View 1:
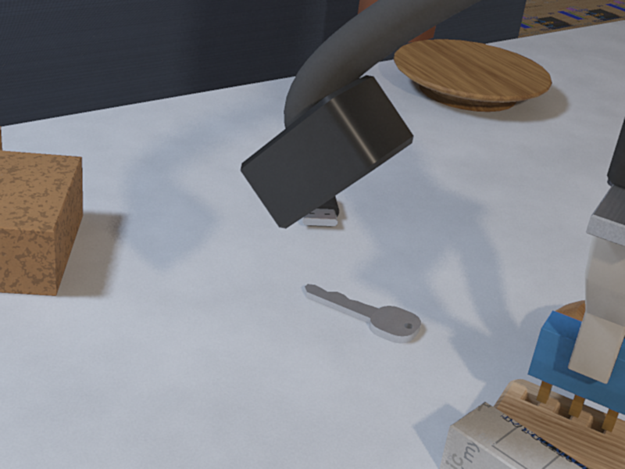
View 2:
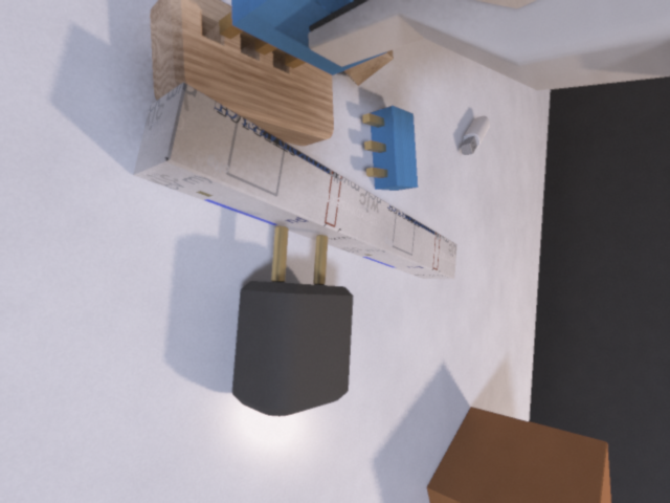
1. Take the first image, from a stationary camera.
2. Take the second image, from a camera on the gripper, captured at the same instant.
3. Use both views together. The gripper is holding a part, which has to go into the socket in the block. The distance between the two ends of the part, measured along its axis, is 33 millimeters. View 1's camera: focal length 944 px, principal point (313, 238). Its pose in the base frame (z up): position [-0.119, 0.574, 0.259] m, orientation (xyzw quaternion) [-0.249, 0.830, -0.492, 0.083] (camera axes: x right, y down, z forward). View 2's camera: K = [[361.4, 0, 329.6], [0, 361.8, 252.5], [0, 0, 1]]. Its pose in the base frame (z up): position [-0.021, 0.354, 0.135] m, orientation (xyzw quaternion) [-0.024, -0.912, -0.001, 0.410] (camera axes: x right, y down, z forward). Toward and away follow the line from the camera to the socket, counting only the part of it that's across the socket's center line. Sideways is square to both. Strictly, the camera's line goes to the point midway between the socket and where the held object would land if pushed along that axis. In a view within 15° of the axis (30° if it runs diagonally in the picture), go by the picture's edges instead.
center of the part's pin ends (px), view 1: (574, 413)
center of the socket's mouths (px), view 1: (564, 411)
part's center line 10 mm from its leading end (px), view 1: (581, 391)
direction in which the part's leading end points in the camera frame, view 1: [-0.11, 0.85, 0.52]
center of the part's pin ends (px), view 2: (259, 47)
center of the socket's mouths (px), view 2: (249, 45)
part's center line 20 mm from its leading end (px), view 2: (307, 18)
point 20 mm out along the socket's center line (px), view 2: (296, 13)
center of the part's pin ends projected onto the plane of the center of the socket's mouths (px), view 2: (259, 47)
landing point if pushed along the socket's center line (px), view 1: (574, 414)

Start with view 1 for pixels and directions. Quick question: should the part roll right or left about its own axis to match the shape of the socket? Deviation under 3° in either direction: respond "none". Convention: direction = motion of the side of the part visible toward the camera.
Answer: none

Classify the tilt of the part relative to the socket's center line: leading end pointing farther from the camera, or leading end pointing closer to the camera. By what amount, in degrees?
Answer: 1° farther
